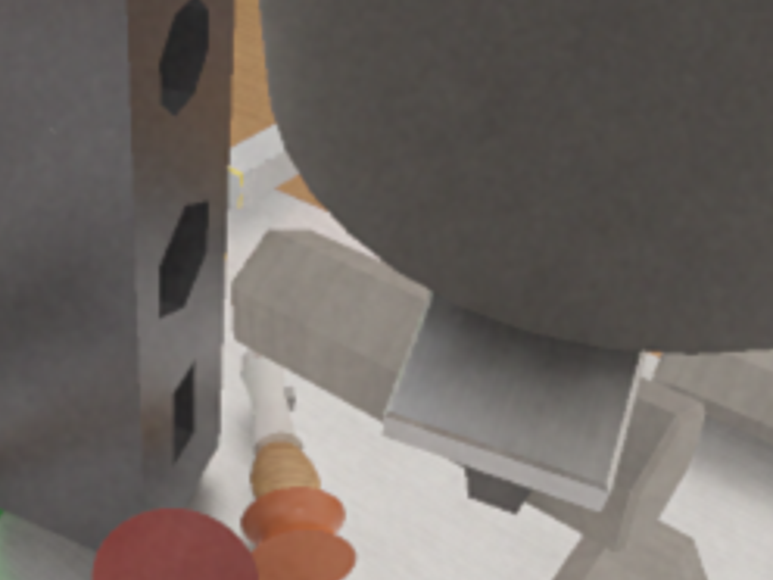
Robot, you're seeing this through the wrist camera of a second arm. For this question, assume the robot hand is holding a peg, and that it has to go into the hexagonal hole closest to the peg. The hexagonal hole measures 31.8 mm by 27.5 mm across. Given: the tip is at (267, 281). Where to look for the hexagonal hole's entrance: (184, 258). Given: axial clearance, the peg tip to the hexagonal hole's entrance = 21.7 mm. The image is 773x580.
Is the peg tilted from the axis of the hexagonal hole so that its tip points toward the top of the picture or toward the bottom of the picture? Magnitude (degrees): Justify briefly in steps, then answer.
Tip at (267, 281)
50 mm back along its center line: (468, 382)
If it were straight, that would be at (496, 350)
The difference has a component of 37.6 px toward the bottom of the picture
At about 4.98 px/mm, that's 37.6 / 4.98 = 7.6 mm
Its tail end leans asin(7.6 / 50) = 9° that way, so its tip points toward the top of the picture
=> Up, 9 degrees
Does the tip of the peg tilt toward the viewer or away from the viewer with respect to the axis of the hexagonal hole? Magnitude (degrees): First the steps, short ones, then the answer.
If it were straight, the peg would be seen about 76° from end-on
It's seen about 60° from end-on
Its tail end leans 76 - 60 = 16° toward the viewer, so its tip points away from the viewer
=> Away, 16 degrees
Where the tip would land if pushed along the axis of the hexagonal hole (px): (179, 255)
